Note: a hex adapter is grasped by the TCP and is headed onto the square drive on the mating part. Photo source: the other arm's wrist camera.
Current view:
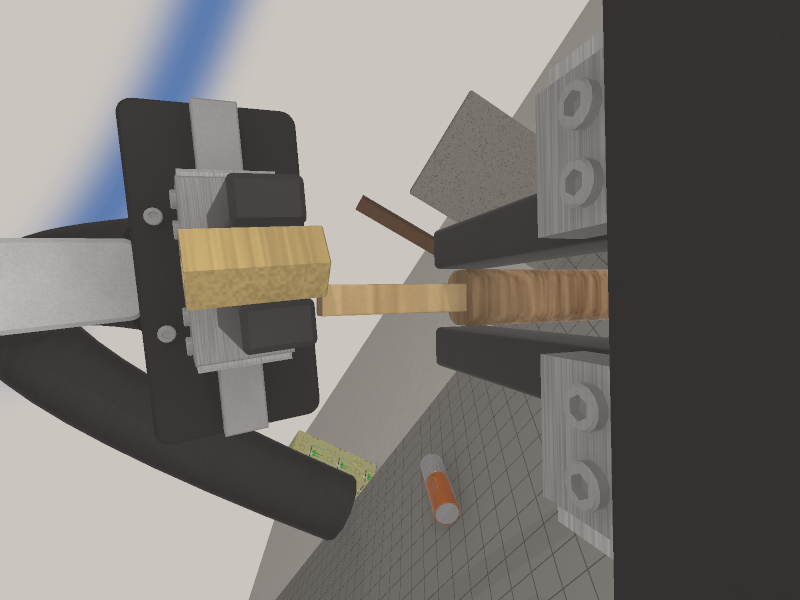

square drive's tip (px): [319, 300]
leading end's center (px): [319, 260]
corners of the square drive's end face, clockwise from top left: [316, 285], [321, 284], [322, 316], [316, 315]
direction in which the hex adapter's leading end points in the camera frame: [0.89, -0.10, 0.45]
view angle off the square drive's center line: 79°
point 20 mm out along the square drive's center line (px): [213, 302]
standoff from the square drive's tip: 1.3 mm
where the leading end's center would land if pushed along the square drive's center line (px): [325, 260]

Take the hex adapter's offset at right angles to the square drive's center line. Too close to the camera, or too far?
Too close.

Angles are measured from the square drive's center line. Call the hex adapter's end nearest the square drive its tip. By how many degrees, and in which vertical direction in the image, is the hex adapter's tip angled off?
4° up

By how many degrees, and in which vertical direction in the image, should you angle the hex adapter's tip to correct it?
4° down

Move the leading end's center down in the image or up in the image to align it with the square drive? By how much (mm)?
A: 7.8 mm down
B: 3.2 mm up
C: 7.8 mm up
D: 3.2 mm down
A

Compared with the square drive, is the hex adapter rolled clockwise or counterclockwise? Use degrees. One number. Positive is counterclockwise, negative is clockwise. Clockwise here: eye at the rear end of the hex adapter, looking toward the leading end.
23

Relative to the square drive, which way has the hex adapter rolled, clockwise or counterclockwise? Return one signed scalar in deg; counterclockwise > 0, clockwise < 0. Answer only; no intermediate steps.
23

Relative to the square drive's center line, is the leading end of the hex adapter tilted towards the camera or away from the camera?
away
